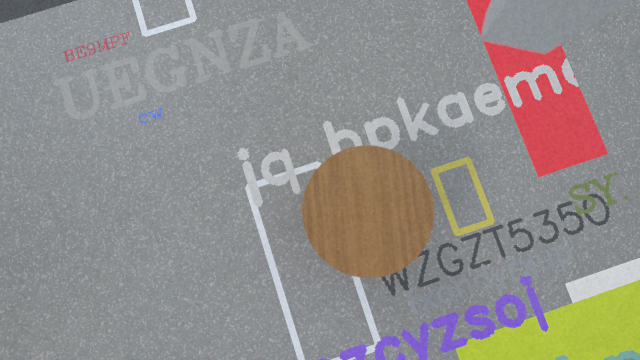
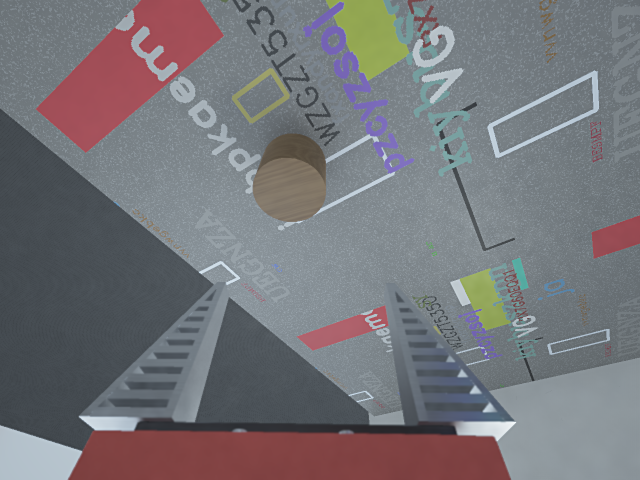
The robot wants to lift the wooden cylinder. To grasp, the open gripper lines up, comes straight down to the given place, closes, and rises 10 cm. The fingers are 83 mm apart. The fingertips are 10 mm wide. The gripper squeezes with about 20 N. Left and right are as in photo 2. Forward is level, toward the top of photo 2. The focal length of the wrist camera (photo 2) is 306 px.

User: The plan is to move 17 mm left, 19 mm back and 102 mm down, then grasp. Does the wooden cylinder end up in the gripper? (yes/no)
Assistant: no

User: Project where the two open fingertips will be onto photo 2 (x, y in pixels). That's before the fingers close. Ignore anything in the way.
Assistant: (241, 210) and (342, 210)
